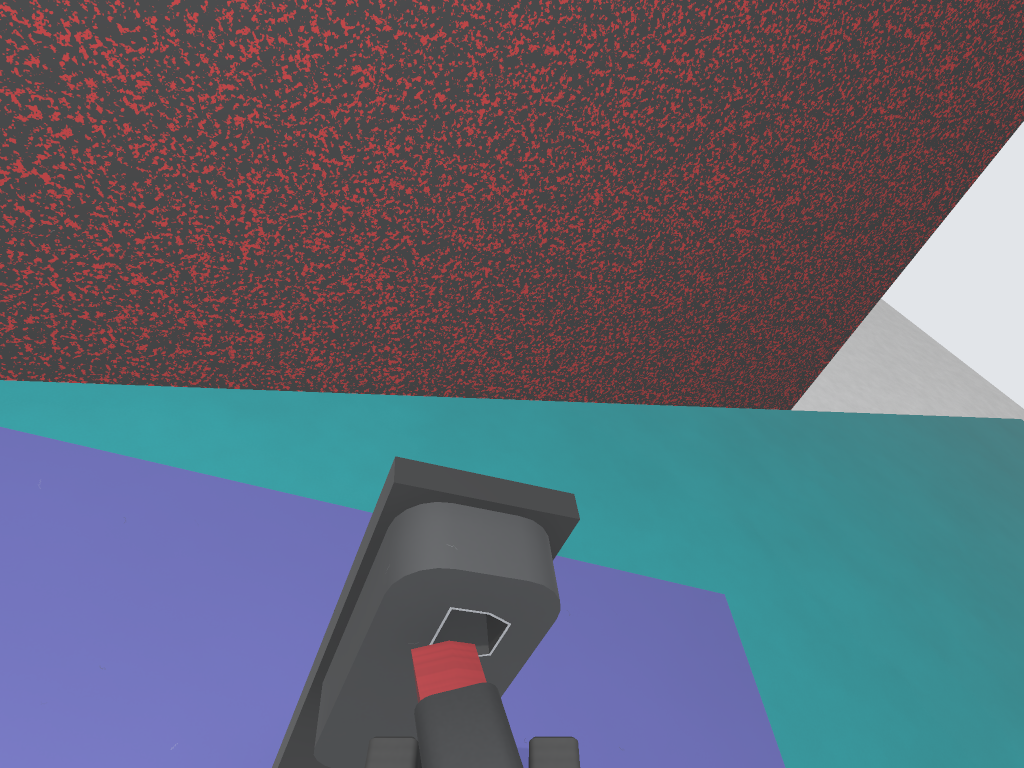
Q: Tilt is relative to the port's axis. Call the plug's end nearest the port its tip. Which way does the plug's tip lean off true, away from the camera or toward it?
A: Away
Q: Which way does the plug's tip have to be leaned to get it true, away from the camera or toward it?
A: Toward
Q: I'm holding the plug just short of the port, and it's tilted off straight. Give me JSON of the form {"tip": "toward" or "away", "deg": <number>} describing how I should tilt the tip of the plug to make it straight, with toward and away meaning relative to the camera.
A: {"tip": "toward", "deg": 17}
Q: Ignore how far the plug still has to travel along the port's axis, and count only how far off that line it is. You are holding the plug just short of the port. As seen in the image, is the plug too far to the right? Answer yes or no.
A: No
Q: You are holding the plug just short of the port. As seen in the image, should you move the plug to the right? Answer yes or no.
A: Yes
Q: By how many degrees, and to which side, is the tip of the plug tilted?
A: 9° to the left
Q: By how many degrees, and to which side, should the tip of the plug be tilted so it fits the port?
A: 9° to the right
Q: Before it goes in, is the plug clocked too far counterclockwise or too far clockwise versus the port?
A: counterclockwise
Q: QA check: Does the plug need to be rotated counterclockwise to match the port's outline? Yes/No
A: No
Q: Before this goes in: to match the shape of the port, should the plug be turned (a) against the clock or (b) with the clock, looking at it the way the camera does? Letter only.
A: b
